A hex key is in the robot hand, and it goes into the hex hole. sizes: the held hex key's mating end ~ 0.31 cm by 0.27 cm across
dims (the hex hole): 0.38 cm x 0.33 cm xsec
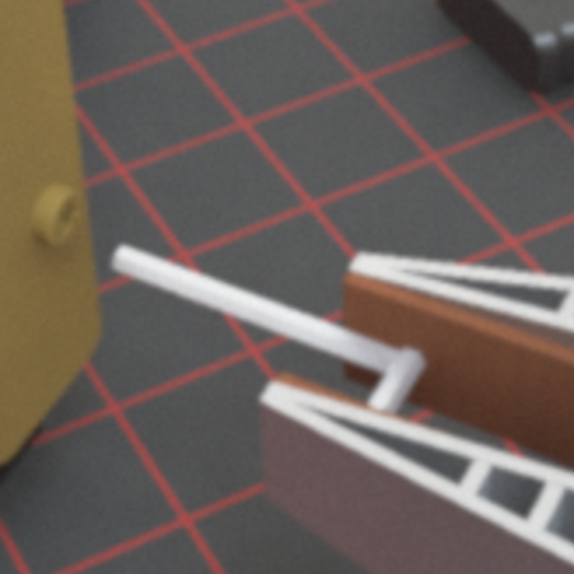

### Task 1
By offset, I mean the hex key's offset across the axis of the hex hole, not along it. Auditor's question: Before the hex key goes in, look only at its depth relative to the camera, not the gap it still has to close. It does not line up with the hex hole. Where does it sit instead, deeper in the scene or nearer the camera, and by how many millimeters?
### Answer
Deeper in the scene, 5.0 mm
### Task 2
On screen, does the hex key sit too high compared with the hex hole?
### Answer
No
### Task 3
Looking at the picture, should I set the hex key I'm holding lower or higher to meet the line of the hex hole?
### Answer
higher
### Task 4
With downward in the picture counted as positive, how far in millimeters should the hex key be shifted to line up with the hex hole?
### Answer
-2.1 mm
